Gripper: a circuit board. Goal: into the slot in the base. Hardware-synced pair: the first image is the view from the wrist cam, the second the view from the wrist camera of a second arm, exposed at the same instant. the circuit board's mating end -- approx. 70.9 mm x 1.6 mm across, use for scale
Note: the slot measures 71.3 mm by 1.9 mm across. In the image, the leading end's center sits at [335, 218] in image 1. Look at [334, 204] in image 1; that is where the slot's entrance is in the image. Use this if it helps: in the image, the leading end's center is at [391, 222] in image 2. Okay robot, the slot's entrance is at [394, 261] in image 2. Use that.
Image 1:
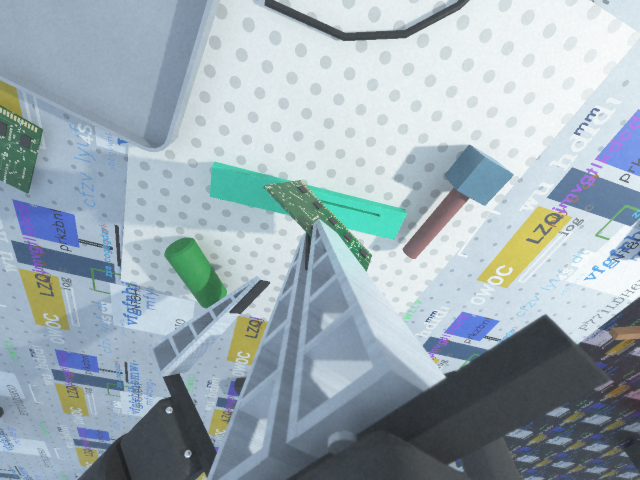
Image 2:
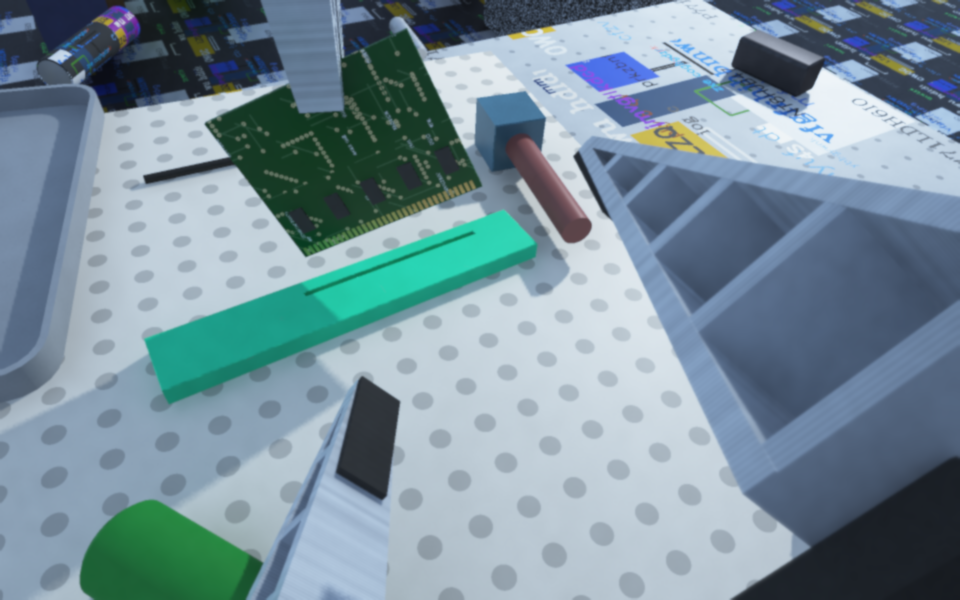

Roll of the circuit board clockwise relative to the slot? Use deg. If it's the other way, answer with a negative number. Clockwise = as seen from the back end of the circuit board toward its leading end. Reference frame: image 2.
26
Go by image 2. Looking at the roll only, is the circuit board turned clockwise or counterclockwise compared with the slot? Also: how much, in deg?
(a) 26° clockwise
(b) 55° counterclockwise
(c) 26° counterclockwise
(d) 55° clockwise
a
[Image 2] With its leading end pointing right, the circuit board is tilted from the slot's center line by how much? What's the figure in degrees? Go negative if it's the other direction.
24
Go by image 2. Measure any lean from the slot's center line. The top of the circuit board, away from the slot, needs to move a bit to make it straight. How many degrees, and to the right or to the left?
24° to the right
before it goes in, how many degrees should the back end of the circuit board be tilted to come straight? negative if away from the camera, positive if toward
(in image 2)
+8°
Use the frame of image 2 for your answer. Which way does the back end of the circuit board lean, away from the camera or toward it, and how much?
Away from the camera, 8 degrees.
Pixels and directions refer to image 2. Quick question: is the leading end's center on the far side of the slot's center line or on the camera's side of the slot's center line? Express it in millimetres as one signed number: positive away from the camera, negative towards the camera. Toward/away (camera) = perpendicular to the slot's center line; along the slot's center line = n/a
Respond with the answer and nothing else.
0.1
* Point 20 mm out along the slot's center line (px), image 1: [335, 218]
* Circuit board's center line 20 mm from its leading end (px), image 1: [329, 223]
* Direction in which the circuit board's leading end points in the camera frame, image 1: [0.25, -0.23, 0.94]
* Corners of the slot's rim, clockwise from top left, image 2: [306, 291], [470, 231], [472, 234], [308, 294]
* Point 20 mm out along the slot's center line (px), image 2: [391, 220]
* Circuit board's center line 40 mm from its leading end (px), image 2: [333, 127]
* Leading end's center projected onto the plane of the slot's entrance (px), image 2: [394, 261]
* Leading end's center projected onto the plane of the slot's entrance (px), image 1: [334, 204]
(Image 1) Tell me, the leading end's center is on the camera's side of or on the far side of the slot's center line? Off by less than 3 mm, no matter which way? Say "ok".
ok
